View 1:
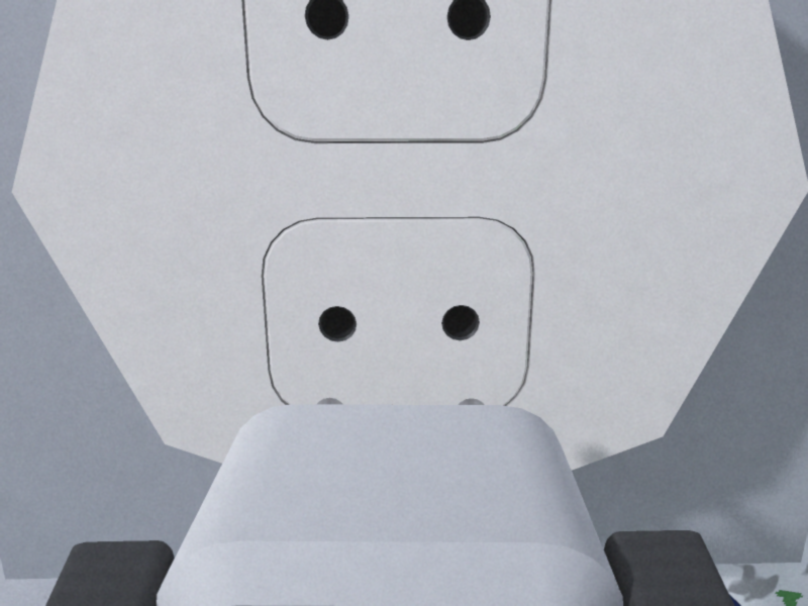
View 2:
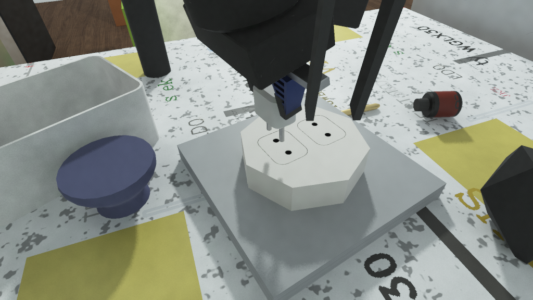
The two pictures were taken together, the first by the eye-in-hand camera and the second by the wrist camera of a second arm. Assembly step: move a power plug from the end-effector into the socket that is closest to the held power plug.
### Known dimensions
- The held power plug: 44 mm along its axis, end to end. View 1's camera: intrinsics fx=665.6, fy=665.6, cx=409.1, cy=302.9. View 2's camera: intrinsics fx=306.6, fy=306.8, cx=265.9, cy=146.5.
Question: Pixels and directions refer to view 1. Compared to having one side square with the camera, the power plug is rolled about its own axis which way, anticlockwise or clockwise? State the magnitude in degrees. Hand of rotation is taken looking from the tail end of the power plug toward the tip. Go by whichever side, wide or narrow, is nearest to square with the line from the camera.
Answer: Anticlockwise, 2°
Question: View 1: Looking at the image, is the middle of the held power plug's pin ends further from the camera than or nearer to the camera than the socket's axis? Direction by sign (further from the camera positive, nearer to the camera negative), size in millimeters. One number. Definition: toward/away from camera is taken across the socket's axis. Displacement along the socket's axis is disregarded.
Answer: 7.0
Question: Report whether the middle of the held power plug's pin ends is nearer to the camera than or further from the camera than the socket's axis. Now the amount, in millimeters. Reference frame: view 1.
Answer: Further, 7.0 mm
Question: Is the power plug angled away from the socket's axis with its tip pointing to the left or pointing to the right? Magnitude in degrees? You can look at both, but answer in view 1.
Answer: Right, 2°
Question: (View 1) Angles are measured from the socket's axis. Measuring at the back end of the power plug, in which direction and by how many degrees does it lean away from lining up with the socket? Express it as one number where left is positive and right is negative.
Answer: +2°
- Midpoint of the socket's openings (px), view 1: (399, 323)
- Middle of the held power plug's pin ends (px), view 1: (400, 410)
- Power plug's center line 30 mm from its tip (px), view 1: (394, 562)
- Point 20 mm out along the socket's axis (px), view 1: (402, 377)
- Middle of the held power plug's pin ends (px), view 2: (275, 135)
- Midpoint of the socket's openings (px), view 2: (282, 146)
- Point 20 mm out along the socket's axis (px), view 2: (282, 128)
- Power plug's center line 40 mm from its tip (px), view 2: (274, 92)
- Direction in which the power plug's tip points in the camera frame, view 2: [0.04, 0.78, 0.63]
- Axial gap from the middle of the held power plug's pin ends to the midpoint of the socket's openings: 15.5 mm
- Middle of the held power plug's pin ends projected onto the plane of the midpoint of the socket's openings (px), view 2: (275, 149)
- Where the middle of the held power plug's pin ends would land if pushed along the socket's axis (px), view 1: (398, 365)
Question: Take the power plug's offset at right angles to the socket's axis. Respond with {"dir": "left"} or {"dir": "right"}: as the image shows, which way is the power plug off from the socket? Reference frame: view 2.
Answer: {"dir": "left"}
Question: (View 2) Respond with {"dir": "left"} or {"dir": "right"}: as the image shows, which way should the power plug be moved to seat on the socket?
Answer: {"dir": "right"}
